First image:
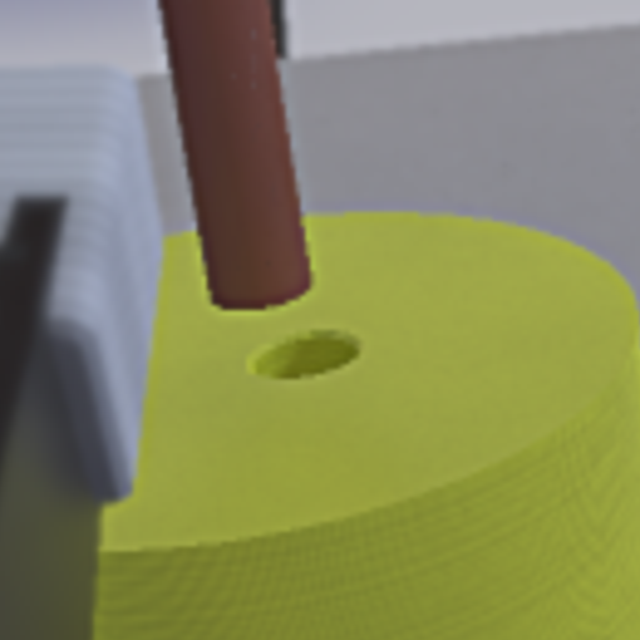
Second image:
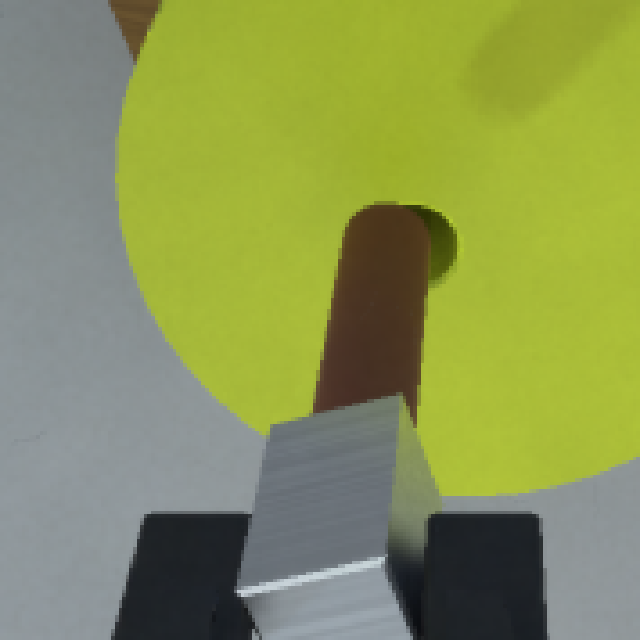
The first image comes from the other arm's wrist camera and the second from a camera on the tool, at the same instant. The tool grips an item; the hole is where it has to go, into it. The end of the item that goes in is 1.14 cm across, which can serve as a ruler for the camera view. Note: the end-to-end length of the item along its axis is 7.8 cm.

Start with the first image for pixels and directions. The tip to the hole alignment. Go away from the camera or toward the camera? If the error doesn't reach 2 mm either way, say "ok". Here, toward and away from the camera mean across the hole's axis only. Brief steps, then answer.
The first image: tip at (261, 289), hole at (304, 353)
The second image: tip at (386, 243), hole at (413, 247)
Let g be the gap along the axis, d the offset away from the first image's camera, and s the offset to the right in the first image
s ≈ -3.6 mm
In the first image it looks 7.6 mm out along the axis: 0.93 g + 0.38 d = 7.6
In the second image it looks -3.5 mm across the axis (right is positive): 0.88 d - 0.47 s = -3.5
Solving: g = 10.6 mm, d = -5.9 mm
Answer: Away

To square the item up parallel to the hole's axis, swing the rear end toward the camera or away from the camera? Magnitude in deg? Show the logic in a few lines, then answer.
Tip at (261, 289)
20 mm back along its center line: (231, 115)
If it were straight, that would be at (232, 114)
The difference has a component of 1.1 px toward the camera
At about 2.53 px/mm, that's 1.1 / 2.53 = 0.4 mm
Its rear end leans asin(0.4 / 20) = 1° that way, so its tip points away from the camera
Answer: Away, 1°
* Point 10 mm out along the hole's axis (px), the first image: (291, 271)
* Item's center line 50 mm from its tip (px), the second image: (358, 461)
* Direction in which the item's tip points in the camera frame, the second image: [0.02, -0.61, 0.79]
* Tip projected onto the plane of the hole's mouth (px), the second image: (390, 206)
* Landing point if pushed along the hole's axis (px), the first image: (276, 378)
